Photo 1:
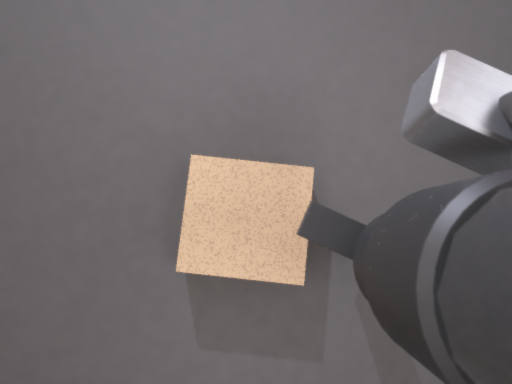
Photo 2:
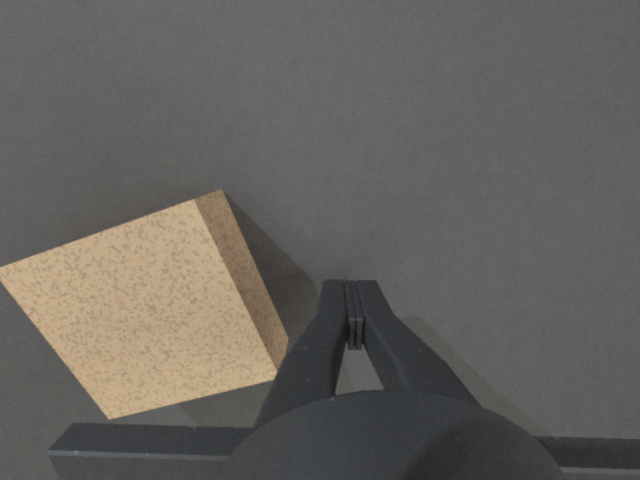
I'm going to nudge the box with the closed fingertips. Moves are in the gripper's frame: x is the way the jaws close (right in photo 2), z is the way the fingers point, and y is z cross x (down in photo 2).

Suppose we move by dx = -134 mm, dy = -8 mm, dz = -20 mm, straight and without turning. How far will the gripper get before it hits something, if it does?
About 33 mm

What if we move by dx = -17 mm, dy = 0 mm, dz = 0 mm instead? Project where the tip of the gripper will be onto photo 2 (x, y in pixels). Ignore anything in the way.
[312, 292]

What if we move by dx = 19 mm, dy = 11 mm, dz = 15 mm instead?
[382, 297]

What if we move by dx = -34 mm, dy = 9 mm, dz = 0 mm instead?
[278, 308]

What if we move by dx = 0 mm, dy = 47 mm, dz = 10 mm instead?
[345, 358]

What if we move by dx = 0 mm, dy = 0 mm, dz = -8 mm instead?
[350, 301]
